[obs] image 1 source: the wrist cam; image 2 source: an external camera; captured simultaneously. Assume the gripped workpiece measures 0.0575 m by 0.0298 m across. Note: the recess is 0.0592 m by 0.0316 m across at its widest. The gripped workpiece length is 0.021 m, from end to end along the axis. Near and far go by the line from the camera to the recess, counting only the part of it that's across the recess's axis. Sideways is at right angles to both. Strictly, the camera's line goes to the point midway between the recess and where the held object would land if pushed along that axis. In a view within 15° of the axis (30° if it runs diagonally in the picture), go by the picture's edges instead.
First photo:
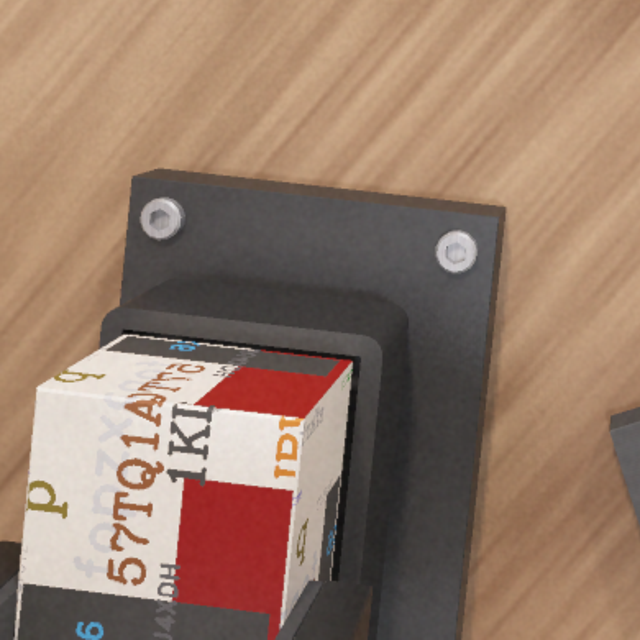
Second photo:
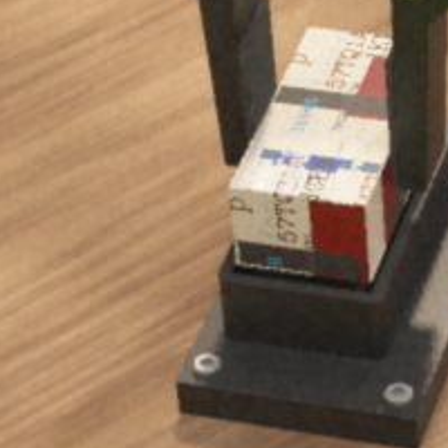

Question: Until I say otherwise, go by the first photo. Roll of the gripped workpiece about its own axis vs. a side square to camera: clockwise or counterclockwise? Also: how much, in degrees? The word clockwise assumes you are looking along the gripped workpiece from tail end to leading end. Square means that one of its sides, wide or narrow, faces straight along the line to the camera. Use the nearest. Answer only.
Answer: Counterclockwise, 32°

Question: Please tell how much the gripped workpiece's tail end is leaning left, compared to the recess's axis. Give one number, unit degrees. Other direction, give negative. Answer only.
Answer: 0

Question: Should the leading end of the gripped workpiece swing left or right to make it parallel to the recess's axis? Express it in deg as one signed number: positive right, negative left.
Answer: 0

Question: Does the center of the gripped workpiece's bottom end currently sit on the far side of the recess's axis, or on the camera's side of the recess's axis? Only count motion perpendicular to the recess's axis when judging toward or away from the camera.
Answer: Camera's side

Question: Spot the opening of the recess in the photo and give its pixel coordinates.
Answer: (219, 567)

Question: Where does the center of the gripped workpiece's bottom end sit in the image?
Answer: (217, 566)

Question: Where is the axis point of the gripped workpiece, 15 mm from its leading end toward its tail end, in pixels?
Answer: (167, 630)

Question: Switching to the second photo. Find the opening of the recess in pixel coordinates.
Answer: (339, 197)

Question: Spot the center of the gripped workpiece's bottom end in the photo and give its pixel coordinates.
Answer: (341, 191)

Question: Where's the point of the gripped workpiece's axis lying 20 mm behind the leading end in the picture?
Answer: (335, 117)

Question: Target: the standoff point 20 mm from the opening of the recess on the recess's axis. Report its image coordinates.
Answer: (334, 123)

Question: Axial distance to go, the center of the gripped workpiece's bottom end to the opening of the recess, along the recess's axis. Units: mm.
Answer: 1.1 mm

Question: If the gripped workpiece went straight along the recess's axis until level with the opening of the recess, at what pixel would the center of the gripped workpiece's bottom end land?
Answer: (341, 195)

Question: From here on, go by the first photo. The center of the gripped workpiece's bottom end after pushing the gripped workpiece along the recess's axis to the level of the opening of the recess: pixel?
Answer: (220, 562)

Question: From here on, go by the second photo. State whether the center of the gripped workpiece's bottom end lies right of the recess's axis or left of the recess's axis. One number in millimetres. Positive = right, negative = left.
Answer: 0.4
